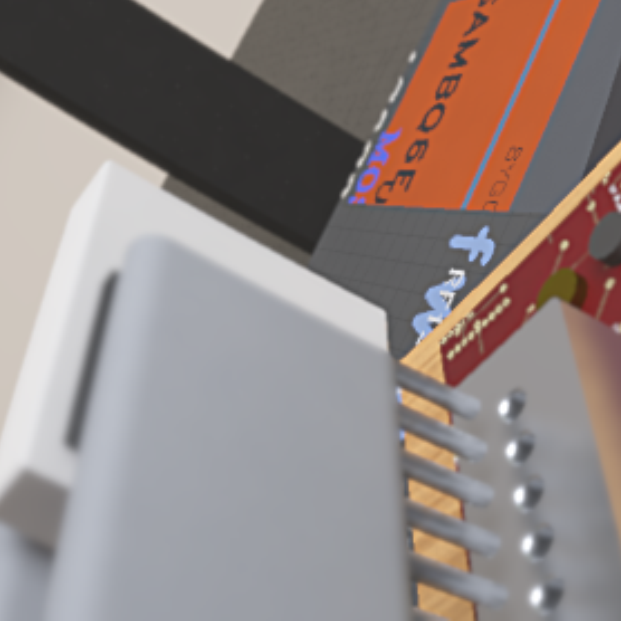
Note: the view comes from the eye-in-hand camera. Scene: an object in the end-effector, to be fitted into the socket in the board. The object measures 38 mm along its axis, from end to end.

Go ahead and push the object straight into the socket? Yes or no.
No. Shift the object 1.7 mm up in the image and 1.9 mm toward the camera. Then guide it straight in.
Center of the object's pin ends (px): (488, 521)
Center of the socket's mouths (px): (534, 517)
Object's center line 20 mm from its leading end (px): (273, 428)
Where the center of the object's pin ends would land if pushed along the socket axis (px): (512, 531)
